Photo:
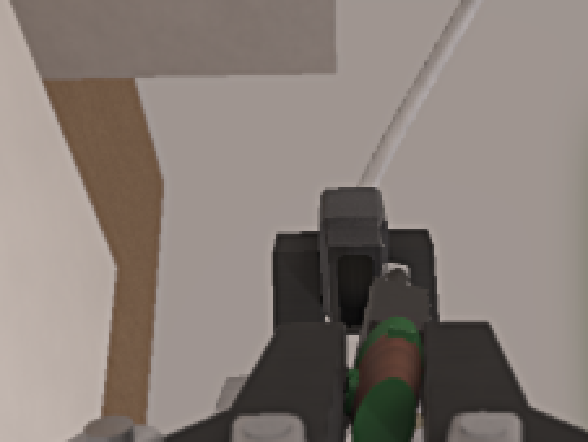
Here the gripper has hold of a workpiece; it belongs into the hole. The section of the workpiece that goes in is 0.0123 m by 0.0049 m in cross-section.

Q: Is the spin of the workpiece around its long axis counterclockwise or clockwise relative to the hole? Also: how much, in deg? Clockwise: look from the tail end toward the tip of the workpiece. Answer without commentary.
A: 14 degrees clockwise
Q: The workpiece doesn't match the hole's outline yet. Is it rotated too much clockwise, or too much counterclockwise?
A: It's rotated too much clockwise.
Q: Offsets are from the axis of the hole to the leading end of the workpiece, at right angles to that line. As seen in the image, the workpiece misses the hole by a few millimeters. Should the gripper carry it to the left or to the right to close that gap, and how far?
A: To the left, 6.0 mm
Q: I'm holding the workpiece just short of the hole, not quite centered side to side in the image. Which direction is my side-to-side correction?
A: Leftward.
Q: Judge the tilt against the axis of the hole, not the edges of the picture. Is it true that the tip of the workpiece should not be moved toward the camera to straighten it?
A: No
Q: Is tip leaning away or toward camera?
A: away
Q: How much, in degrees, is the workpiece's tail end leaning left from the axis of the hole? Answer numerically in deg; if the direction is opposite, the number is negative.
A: 4
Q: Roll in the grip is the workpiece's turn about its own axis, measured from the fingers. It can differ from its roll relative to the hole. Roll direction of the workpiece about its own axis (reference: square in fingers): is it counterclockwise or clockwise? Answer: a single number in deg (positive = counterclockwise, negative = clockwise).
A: -14
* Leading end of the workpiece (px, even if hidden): (389, 295)
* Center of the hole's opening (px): (356, 291)
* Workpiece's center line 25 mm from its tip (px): (387, 347)
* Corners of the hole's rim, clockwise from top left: (336, 255), (373, 254), (375, 326), (339, 327)
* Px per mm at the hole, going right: 5.4
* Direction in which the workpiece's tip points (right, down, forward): [0.01, -0.45, 0.89]
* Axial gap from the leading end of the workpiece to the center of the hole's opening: 3.5 mm
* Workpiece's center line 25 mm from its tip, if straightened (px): (399, 356)
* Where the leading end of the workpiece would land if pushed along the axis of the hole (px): (388, 288)
